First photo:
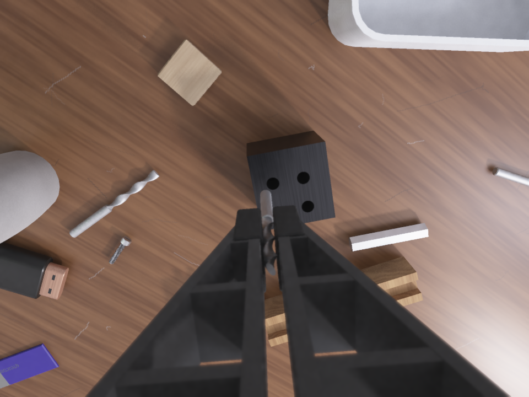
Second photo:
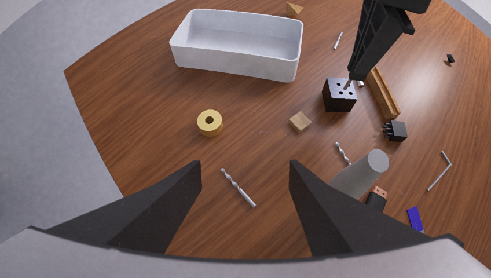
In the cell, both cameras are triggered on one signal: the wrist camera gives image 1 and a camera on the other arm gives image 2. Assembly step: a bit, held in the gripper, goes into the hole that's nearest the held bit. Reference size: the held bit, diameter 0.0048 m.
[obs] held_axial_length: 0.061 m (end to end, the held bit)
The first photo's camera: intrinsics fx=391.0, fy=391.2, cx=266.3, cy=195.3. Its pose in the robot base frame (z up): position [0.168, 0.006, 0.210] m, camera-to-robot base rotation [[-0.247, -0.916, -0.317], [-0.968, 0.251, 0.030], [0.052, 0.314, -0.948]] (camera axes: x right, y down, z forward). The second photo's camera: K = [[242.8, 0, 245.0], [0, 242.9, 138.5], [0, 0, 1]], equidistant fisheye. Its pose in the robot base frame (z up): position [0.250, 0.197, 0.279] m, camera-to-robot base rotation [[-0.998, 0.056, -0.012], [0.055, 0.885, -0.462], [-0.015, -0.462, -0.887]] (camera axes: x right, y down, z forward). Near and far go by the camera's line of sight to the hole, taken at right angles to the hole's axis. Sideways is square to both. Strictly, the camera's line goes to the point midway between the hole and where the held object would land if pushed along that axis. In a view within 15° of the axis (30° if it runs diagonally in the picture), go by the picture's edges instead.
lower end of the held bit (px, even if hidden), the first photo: (265, 194)
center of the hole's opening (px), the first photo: (272, 183)
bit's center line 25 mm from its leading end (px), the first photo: (267, 218)
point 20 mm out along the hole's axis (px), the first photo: (276, 197)
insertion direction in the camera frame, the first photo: [-0.05, -0.31, 0.95]
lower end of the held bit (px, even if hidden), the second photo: (344, 89)
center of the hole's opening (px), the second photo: (340, 92)
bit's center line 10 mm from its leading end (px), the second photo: (347, 84)
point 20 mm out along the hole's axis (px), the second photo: (345, 83)
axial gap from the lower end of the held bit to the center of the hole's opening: 13.2 mm
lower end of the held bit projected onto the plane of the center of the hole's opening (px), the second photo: (341, 95)
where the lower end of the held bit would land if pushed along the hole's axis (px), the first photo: (264, 185)

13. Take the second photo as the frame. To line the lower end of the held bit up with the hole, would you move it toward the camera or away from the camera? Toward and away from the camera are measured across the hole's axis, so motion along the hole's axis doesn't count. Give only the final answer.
away

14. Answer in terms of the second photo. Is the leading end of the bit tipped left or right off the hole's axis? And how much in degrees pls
4° left

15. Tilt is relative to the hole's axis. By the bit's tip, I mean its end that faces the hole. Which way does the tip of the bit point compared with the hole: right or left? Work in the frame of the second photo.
Left

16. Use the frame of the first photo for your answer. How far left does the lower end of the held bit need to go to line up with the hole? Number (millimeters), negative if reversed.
-4.2

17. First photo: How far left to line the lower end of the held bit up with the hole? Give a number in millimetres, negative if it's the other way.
-4.2

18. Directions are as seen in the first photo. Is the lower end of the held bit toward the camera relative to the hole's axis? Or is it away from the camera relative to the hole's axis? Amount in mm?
0.3 mm away

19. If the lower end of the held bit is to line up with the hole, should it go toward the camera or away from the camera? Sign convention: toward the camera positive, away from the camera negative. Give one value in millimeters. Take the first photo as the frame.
0.3
